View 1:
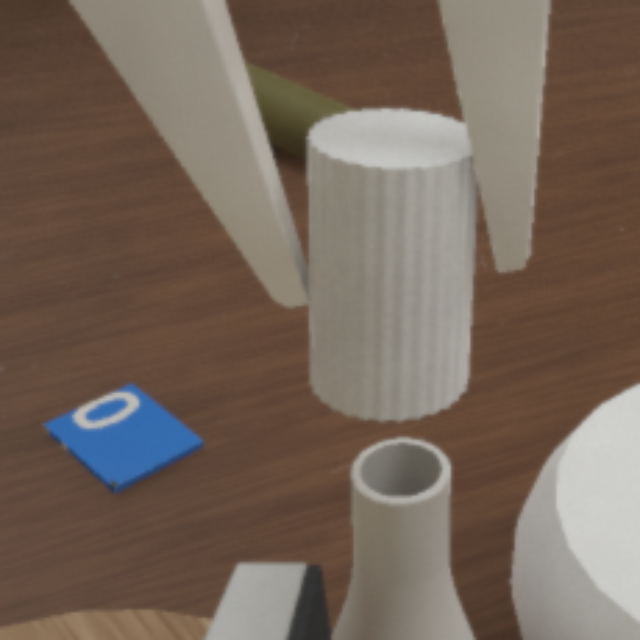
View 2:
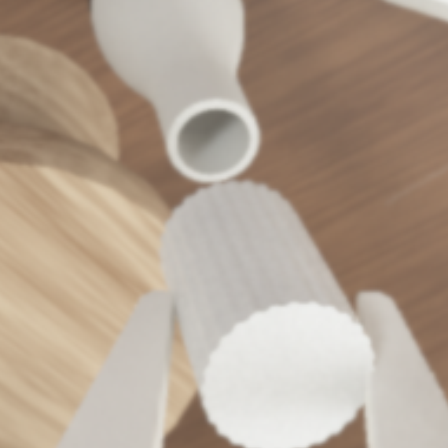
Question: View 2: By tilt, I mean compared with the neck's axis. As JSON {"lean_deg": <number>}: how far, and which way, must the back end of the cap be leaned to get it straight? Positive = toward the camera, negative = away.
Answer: {"lean_deg": -5}

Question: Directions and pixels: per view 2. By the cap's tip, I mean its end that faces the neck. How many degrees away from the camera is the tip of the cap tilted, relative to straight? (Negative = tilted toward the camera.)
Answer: 5°

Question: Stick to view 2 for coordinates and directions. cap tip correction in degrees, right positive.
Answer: 3

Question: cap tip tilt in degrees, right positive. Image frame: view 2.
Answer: -3

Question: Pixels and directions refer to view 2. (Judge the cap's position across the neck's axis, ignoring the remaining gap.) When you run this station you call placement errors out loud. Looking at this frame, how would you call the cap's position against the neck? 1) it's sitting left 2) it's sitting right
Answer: 1

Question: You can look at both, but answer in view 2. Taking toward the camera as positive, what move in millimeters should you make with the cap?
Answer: 4.9 mm
